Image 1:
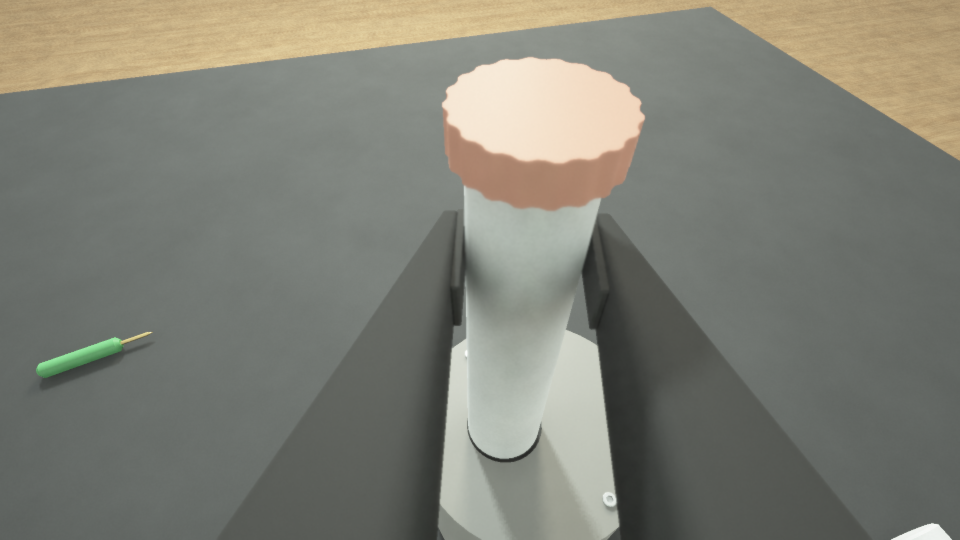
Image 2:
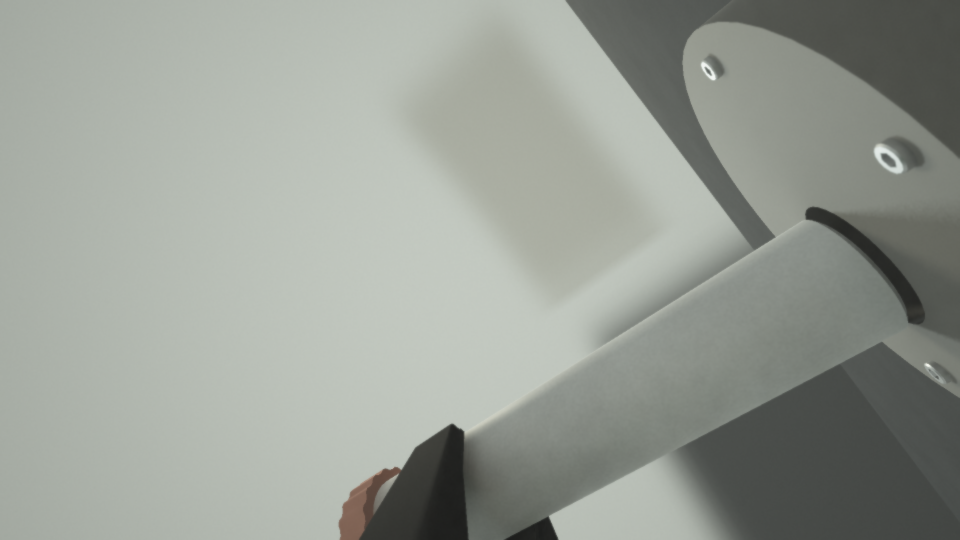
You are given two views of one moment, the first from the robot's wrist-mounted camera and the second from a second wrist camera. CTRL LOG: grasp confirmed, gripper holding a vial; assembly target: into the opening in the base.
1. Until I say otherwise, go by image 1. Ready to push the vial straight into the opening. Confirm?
Yes. It's lined up and straight, so push it straight in.
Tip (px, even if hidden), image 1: (503, 423)
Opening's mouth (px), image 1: (504, 424)
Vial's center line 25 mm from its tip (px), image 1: (506, 393)
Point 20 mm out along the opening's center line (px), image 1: (506, 401)
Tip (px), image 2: (853, 270)
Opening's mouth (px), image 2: (859, 263)
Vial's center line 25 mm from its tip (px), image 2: (738, 337)
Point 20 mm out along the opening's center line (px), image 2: (765, 319)
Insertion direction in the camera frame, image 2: [0.76, -0.58, -0.29]
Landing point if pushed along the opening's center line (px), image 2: (861, 266)
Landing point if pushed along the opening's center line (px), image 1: (503, 425)
